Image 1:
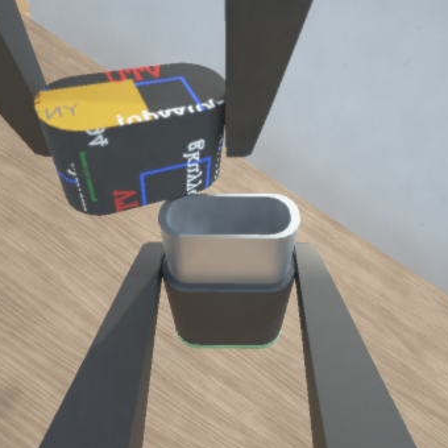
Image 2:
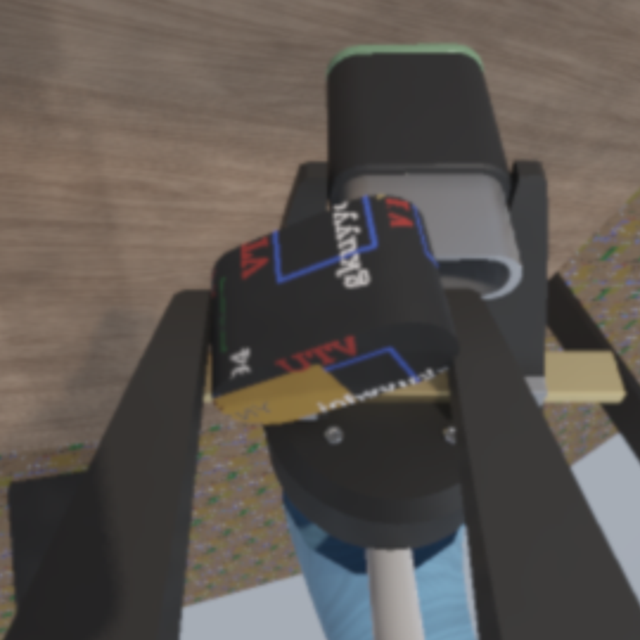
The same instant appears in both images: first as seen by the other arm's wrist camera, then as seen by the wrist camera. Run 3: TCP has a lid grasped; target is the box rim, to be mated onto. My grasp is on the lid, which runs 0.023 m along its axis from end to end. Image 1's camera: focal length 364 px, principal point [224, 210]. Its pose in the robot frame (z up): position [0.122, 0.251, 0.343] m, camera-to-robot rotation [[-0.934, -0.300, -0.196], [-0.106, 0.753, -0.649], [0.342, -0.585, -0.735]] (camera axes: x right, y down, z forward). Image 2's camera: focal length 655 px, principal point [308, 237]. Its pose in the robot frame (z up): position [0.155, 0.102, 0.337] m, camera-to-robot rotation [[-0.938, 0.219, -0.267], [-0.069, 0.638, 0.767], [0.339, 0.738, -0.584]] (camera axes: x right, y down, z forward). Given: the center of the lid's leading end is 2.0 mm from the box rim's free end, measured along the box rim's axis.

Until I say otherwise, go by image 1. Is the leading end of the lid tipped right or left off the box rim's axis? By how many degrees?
5.9° left
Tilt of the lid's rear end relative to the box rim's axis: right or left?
right
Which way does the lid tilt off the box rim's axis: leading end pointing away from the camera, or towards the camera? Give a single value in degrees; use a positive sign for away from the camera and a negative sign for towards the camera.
1.2
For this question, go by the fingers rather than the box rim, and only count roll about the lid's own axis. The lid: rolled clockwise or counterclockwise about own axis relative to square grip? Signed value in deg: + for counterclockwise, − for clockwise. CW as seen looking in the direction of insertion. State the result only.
25.3
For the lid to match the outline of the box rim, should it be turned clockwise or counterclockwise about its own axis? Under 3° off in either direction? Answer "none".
clockwise
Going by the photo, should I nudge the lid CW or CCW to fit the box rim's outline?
Nudge it 25.3° CW.
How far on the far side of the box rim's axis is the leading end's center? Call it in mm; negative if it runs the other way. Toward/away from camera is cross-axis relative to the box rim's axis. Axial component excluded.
13.6
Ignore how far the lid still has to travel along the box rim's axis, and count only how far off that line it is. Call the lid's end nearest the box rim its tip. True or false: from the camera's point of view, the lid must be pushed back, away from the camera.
False
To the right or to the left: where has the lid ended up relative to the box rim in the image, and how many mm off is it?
To the left, 18.5 mm
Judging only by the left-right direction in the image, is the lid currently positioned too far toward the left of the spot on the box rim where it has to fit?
Yes
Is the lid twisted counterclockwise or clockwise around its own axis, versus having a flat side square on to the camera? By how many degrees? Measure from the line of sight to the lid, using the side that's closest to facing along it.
13.2° counterclockwise
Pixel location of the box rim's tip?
[228, 214]
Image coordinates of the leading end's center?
[145, 177]
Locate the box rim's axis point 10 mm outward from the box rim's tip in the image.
[228, 183]
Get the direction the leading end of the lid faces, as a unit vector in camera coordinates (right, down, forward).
[-0.10, 0.65, 0.76]
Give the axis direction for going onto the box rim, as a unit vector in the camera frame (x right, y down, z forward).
[0.01, 0.65, 0.76]
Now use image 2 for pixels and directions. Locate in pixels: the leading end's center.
[316, 253]
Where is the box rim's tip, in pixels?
[430, 278]
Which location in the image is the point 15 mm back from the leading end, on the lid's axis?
[326, 329]
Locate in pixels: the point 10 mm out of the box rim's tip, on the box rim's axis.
[436, 325]
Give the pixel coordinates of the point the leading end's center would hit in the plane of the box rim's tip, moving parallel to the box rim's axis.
[316, 243]
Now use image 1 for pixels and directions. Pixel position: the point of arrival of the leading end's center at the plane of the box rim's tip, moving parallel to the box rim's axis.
[147, 182]
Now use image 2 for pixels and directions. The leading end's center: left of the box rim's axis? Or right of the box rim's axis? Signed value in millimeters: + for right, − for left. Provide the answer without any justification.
-19.5
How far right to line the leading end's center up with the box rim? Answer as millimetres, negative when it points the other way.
19.5
